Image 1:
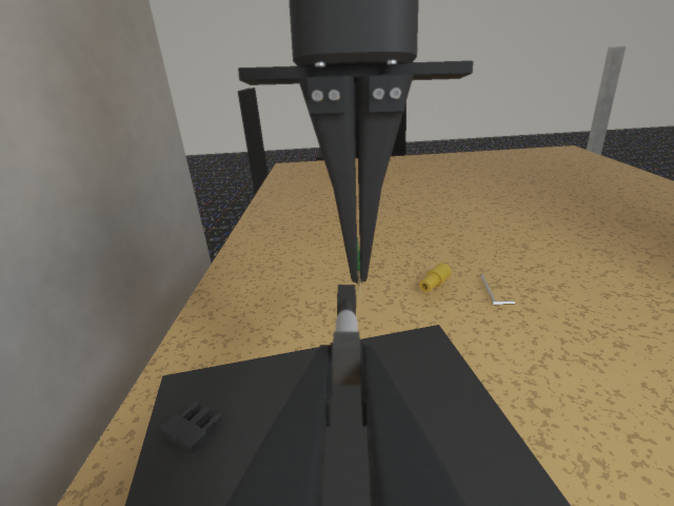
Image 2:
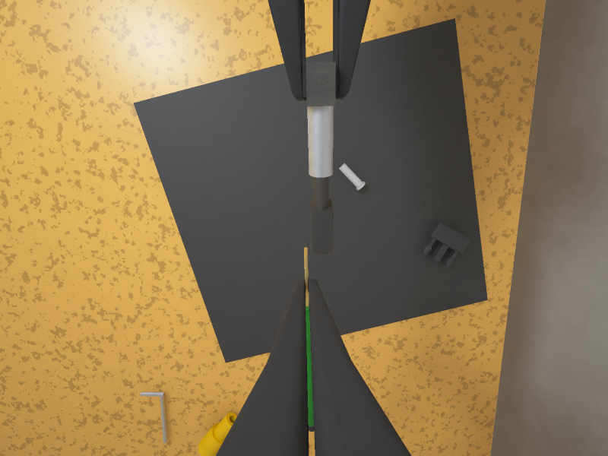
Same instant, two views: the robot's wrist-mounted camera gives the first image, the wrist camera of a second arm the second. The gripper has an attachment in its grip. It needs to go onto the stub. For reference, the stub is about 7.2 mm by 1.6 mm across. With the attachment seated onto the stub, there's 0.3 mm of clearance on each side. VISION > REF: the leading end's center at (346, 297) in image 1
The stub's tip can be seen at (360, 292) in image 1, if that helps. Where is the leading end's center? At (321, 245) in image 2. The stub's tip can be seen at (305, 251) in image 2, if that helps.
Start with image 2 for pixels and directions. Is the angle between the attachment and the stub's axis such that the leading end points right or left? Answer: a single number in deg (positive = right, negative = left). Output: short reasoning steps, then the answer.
Leading end at (321, 245)
50 mm back along its center line: (320, 137)
If it were straight, that would be at (320, 137)
The difference has a component of 0.1 px right
At about 2.45 px/mm, that's 0.1 / 2.45 = 0.0 mm
Its back end leans asin(0.0 / 50) = 0° that way
Answer: 0
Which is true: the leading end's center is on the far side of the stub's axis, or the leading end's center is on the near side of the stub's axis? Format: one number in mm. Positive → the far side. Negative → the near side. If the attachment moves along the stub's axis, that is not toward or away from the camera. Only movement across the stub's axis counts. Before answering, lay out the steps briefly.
Image 2: leading end at (321, 245), stub at (305, 251)
Image 1: leading end at (346, 297), stub at (360, 292)
Let g be the gap along the axis, d the offset away from image 2's camera, and s the offset to the right in image 2
s ≈ 7.6 mm
In image 2 it looks 2.4 mm out along the axis: 0.88 g + 0.48 d - 0.02 s = 2.4
In image 1 it looks 2.0 mm out along the axis: 0.34 g + 0.93 d - 0.1 s = 2.0
Solving: g = 1.6 mm, d = 2.4 mm
Answer: 2.4
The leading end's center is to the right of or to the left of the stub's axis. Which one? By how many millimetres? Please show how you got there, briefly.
Leading end at (321, 245), stub at (305, 251)
Gap along the axis ≈ 1.6 mm
Pushed straight on, it lands at (321, 248)
Its miss has a component of 15.9 px right
Scale that way ≈ 2.09 px/mm
Offset = 15.9 / 2.09 = 7.6 mm
Answer: Right, 7.6 mm
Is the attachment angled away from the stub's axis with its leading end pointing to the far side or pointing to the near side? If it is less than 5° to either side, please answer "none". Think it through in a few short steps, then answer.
If it were straight, the attachment would be seen about 62° from end-on
It's seen about 61° from end-on
Its back end leans 62 - 61 = 1° to the near side, so its leading end points to the far side
Answer: none
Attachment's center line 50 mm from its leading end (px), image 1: (346, 336)
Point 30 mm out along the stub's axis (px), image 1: (362, 313)
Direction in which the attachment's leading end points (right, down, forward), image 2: [0.03, 0.90, 0.43]
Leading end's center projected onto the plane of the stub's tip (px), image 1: (346, 296)
